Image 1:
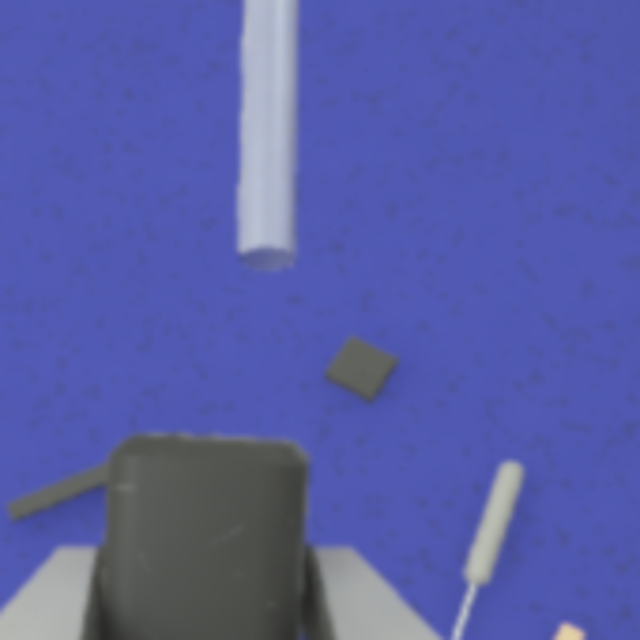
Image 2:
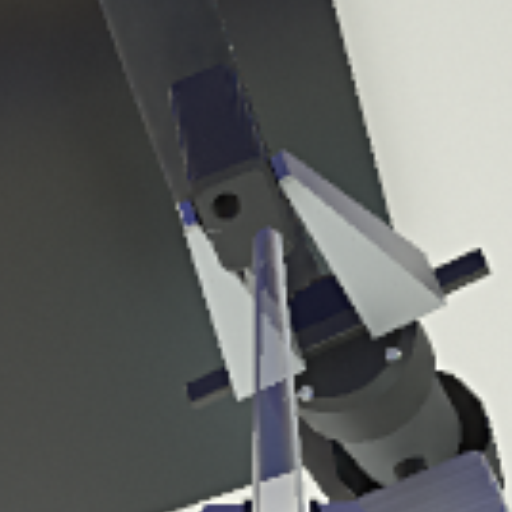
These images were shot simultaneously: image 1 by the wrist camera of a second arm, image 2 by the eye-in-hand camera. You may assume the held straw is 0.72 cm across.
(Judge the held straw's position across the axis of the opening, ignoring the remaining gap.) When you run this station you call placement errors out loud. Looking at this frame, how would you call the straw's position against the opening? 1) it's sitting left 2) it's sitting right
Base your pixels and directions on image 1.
2

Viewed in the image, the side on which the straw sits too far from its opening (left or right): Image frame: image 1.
Right

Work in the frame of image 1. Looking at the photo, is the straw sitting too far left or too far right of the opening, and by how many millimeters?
Too far right, 7.5 mm

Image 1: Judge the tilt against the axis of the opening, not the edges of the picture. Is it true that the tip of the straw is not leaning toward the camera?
No

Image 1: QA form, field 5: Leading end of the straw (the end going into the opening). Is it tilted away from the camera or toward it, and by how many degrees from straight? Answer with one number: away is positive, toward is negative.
-16.7°

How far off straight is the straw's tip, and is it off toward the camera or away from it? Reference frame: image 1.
16.7°, toward the camera

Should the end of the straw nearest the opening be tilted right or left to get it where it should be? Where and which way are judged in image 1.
left

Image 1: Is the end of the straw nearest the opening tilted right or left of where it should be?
right

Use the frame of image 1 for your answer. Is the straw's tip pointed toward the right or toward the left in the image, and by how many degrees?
Toward the right, 1.7°

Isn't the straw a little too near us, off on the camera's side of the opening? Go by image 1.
Yes

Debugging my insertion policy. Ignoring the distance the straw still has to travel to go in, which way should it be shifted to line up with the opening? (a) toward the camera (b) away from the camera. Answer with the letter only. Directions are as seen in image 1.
b

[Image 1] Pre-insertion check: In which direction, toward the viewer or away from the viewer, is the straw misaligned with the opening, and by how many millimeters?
Toward the viewer, 2.1 mm
